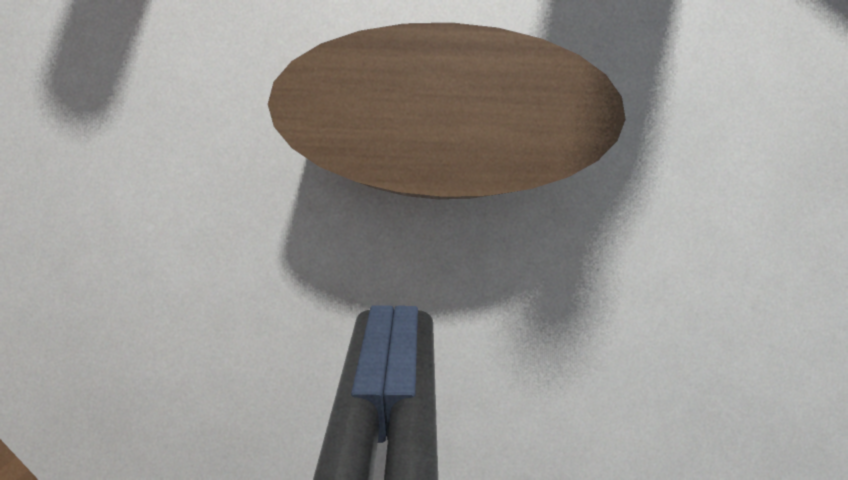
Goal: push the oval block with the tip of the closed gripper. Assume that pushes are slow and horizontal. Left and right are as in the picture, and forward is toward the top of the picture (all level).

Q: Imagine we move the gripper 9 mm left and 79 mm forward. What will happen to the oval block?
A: It slides, and turns clockwise by about 40° (seen from above).

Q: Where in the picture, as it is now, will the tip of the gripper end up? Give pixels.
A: [365, 100]

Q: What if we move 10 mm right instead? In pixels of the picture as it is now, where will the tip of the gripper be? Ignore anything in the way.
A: [423, 328]

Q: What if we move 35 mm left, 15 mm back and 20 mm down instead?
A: [316, 346]
